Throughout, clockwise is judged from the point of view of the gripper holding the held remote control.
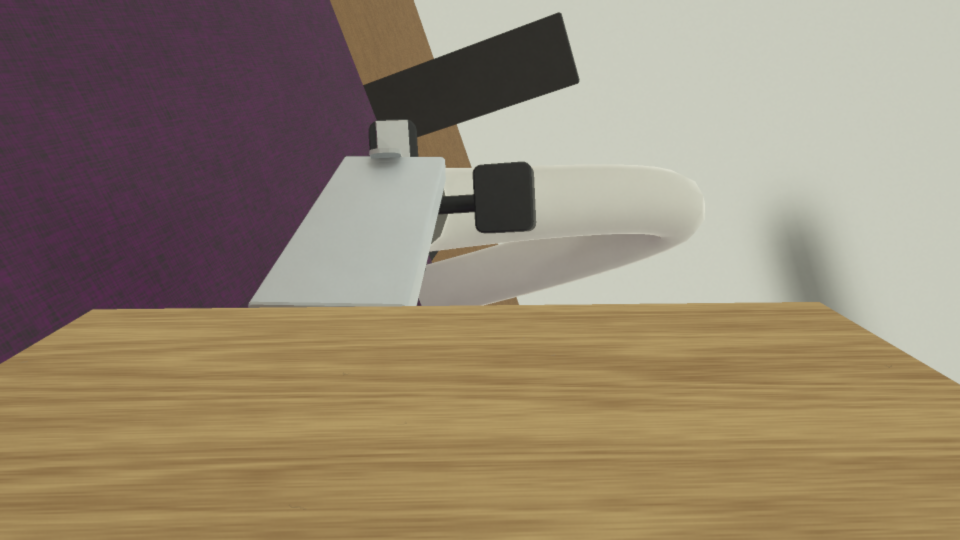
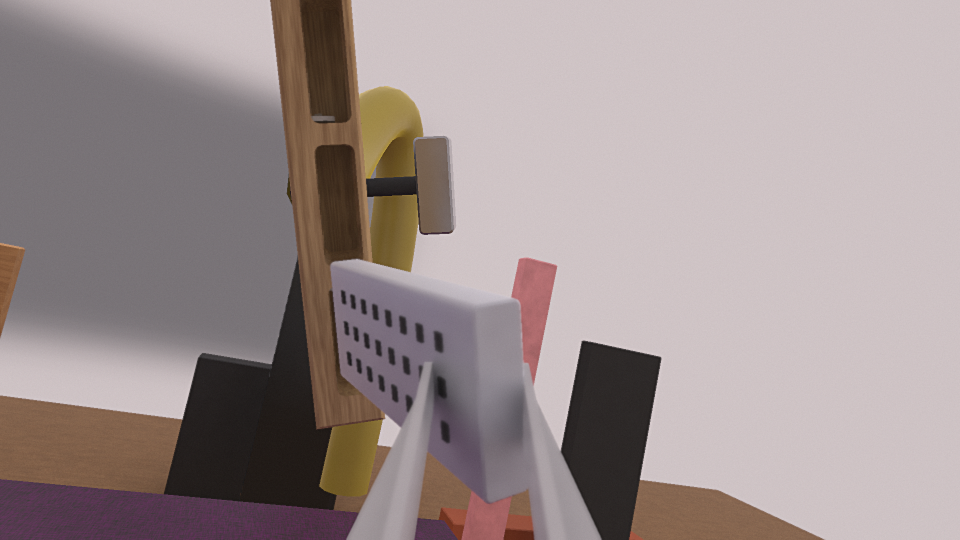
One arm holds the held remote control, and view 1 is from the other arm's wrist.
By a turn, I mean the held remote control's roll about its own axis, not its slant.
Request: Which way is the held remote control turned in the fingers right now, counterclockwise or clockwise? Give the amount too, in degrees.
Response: Counterclockwise, 4.7°
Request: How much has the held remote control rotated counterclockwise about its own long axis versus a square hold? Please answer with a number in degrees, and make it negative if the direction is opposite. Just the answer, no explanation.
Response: 4.7
